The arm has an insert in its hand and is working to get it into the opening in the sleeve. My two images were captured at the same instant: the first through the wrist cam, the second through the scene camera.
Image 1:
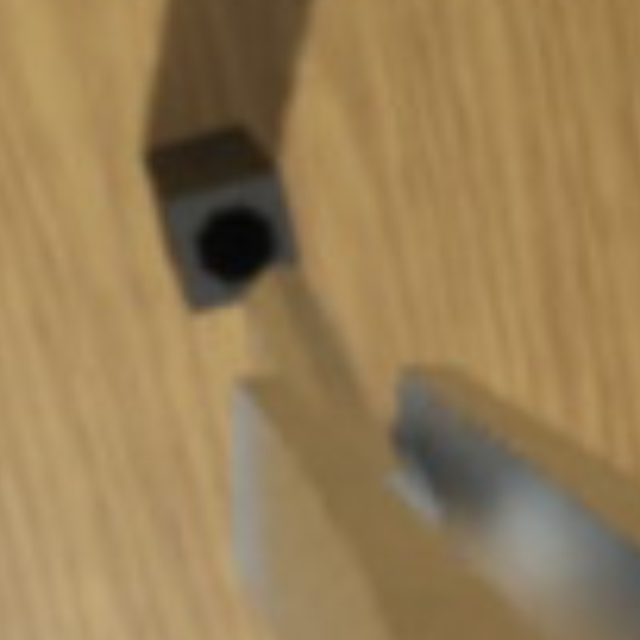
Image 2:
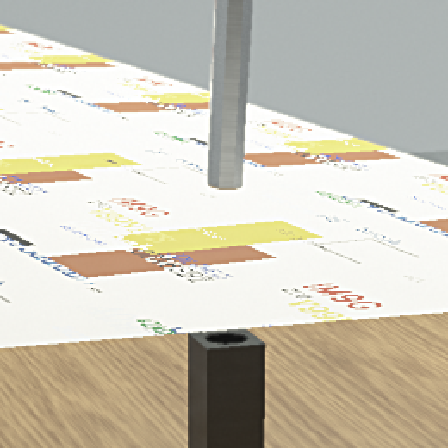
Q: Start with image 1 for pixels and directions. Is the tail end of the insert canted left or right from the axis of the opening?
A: left

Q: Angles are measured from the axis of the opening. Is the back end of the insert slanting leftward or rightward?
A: It slants leftward.

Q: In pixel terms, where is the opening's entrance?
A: (236, 244)

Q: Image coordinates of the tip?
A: (284, 304)

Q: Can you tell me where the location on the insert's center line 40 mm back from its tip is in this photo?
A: (326, 401)

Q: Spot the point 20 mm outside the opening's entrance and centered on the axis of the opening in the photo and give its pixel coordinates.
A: (257, 280)

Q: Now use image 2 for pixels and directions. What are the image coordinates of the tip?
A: (224, 186)

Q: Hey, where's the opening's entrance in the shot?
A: (226, 338)

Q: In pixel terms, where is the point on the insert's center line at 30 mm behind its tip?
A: (230, 53)

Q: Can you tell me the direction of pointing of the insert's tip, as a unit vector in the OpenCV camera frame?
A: [-0.12, 0.95, 0.27]

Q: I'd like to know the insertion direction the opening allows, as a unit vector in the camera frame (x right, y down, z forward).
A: [-0.07, 0.96, 0.27]

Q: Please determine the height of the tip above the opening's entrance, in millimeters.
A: 36.0 mm

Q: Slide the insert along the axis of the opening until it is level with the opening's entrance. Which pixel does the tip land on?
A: (223, 339)

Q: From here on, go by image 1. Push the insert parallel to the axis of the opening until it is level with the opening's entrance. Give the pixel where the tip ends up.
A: (243, 236)

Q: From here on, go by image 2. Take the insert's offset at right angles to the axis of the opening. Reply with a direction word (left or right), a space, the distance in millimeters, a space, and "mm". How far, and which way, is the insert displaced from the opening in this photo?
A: left 0.8 mm

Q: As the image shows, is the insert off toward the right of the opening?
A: No
